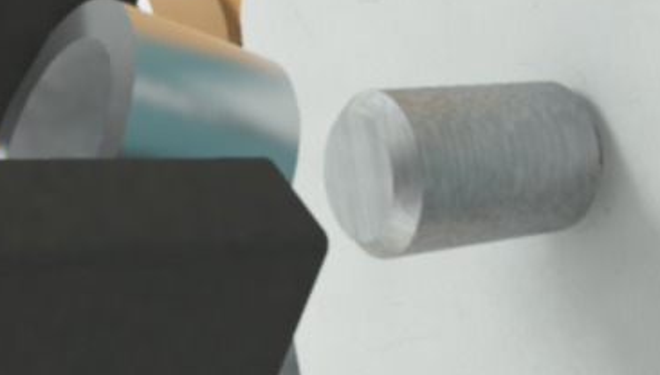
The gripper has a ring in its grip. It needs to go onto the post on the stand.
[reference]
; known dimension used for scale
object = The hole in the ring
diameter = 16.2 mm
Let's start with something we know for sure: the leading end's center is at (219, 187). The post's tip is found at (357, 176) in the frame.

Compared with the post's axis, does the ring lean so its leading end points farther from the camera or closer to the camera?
Farther
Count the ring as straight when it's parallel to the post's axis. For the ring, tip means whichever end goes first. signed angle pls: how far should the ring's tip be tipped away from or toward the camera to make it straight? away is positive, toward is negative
-5°
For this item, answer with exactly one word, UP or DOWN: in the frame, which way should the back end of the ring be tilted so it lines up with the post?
DOWN
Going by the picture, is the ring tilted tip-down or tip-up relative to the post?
tip-down
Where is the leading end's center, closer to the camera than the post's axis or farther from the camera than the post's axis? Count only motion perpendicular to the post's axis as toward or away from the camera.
Closer
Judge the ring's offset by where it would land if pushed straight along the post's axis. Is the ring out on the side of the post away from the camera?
No
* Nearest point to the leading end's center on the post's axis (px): (206, 192)
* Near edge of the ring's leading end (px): (295, 183)
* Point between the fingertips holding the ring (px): (174, 148)
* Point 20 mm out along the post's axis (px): (128, 201)
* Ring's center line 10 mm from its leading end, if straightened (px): (89, 201)
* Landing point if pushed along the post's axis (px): (371, 171)
